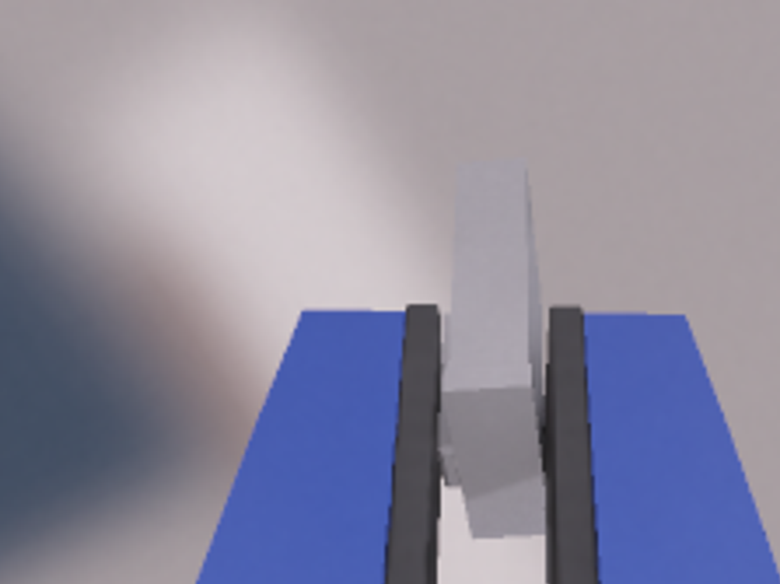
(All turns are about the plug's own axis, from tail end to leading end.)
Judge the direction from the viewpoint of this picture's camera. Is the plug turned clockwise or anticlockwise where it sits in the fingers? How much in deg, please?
7 deg anticlockwise
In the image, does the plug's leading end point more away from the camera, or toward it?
away
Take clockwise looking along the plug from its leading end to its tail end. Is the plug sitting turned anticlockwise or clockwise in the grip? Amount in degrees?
7 deg clockwise
